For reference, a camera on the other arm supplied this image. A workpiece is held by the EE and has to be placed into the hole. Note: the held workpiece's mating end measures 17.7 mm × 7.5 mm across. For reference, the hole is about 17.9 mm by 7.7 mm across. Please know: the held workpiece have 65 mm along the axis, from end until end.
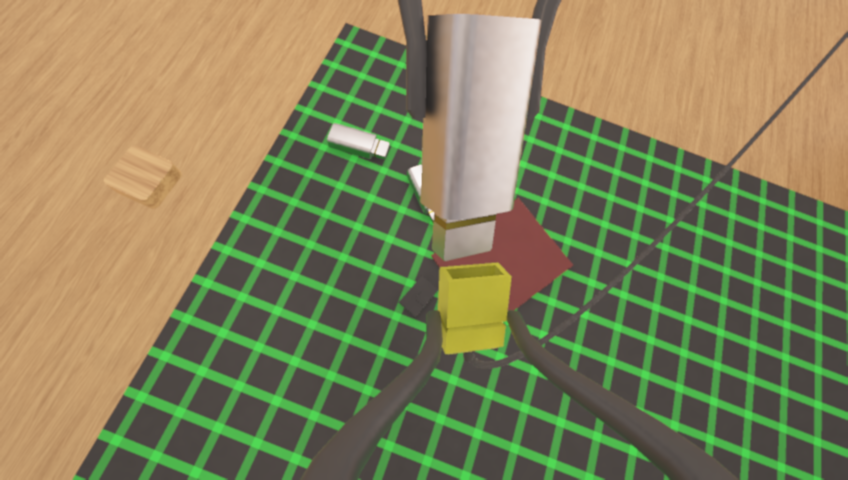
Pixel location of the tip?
(461, 250)

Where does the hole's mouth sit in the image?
(474, 271)

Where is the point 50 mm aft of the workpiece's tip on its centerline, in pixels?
(477, 83)

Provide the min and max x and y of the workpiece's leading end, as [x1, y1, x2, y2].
[433, 241, 489, 261]

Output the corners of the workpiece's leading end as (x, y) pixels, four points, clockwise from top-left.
(433, 251), (477, 241), (489, 250), (444, 261)

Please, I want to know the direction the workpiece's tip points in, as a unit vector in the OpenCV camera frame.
[-0.04, 0.89, 0.45]

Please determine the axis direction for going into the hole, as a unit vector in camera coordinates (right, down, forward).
[-0.03, 0.93, 0.37]

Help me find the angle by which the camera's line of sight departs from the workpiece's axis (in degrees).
62°

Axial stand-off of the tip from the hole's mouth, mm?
9.0 mm

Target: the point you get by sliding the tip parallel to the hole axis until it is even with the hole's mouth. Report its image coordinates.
(460, 276)

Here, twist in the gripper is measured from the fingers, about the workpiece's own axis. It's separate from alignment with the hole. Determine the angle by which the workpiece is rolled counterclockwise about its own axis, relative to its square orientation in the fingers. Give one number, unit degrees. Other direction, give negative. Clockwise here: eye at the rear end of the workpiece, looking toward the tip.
18

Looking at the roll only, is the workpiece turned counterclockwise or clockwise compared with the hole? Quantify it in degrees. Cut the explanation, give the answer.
Counterclockwise, 15°

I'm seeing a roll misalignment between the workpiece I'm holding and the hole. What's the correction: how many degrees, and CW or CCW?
15° CW

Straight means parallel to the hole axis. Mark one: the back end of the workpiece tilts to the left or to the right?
right

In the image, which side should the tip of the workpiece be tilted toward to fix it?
Right

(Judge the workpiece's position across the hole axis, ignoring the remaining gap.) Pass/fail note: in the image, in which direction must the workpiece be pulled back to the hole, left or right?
Right

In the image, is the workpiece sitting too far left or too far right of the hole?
Left

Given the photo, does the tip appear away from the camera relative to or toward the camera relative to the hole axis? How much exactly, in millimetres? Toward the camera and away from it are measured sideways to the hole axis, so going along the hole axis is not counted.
Toward, 4.1 mm

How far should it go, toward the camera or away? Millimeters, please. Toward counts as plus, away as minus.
-4.1 mm

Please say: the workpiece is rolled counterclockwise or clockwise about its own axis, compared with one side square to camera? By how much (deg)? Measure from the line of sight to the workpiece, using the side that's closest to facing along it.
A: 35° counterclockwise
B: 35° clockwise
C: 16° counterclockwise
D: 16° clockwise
A

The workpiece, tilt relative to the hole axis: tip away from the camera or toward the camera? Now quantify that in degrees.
Away, 5°
